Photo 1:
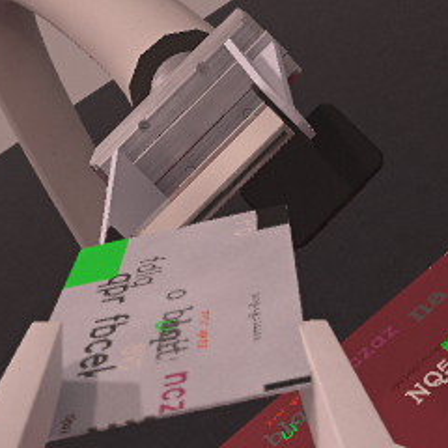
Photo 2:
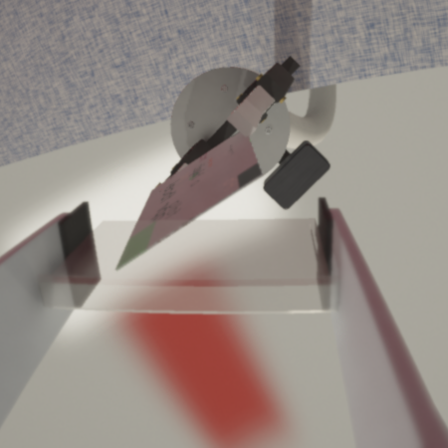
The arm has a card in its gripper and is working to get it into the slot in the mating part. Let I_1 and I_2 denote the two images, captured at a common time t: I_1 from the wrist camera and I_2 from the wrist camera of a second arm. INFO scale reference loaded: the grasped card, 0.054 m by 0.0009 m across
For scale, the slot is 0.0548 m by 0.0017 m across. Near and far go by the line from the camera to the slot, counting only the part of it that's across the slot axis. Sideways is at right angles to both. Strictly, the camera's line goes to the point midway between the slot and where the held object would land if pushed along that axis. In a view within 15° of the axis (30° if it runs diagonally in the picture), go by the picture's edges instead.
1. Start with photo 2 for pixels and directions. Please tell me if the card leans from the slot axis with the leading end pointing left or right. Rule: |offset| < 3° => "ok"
Right

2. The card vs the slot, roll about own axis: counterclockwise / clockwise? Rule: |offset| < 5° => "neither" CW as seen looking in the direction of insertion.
Clockwise

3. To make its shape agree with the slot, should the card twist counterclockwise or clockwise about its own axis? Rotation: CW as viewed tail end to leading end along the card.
Counterclockwise

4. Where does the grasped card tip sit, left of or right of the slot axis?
Left

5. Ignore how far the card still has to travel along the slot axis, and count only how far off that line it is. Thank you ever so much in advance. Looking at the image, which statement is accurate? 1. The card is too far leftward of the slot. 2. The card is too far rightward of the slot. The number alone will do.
1

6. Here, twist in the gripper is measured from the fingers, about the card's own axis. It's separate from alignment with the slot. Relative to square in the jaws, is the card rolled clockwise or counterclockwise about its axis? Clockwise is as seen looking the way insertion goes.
Counterclockwise

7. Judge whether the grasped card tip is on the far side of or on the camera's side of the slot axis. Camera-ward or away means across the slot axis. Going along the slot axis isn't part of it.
Far side
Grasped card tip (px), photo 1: x=183, y=227
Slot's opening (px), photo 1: x=213, y=204
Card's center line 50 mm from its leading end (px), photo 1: x=167, y=317
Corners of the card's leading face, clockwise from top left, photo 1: x=86, y=247, x=280, y=204, x=281, y=207, x=87, y=250
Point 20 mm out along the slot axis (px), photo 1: x=217, y=224
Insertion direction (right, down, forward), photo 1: [-0.03, -0.03, 1.00]
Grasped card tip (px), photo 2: x=185, y=224
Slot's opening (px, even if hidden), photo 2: x=205, y=226
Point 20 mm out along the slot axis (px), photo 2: x=215, y=203
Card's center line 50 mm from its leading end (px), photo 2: x=193, y=179
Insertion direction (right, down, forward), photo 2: [0.02, 0.32, -0.95]
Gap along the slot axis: 11.7 mm
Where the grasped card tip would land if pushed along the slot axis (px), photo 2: x=177, y=240
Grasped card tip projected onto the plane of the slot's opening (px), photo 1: x=182, y=215

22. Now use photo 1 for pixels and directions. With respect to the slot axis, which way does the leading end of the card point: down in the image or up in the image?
Up

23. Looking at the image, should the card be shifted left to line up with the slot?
No

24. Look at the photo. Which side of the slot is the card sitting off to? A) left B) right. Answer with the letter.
A
